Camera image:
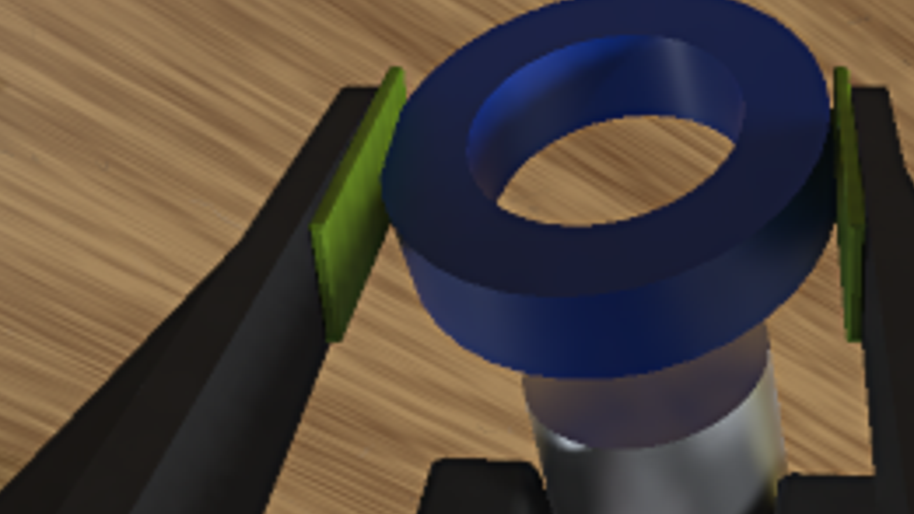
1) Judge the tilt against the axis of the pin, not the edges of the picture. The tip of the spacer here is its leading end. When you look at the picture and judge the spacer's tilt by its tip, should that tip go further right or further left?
The tip should go further left.

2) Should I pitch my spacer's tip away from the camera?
No.

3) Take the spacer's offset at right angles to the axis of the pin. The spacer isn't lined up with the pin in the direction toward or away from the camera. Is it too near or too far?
Too far

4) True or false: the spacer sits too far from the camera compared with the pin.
True

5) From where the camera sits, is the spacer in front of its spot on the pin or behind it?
behind
